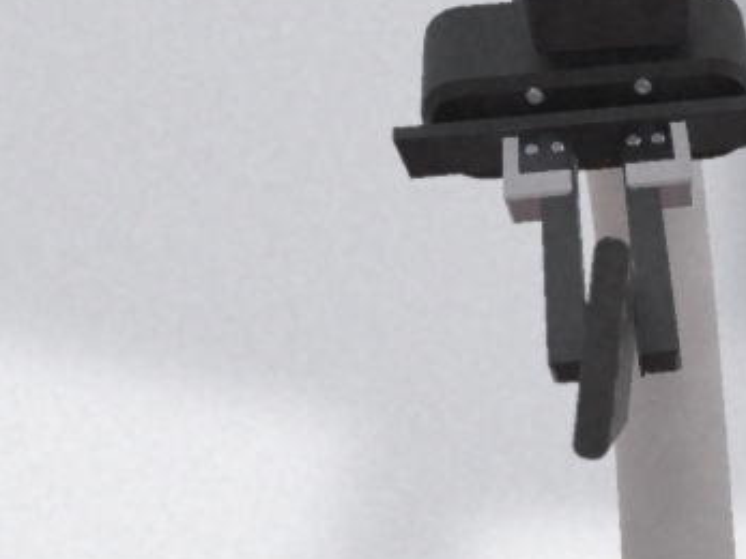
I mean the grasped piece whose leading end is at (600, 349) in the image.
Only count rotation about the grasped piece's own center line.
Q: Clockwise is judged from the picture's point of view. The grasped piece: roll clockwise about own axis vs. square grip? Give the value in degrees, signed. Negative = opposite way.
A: 13.2
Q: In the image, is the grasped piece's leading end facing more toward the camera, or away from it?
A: Toward
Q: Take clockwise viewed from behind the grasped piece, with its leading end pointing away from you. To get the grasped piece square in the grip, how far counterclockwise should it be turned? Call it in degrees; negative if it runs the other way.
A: -13.2
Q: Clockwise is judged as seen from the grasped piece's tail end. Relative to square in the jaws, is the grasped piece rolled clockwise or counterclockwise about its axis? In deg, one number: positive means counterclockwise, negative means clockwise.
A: 13.2
